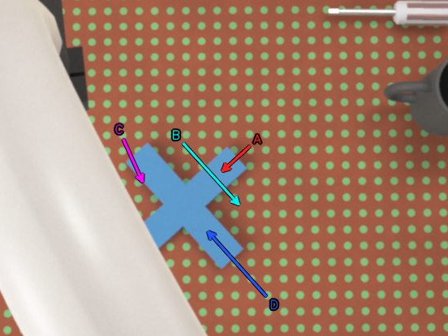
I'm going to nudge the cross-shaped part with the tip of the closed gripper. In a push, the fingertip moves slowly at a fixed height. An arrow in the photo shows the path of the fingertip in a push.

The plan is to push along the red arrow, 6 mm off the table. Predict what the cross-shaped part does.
It slides along with almost no turn.
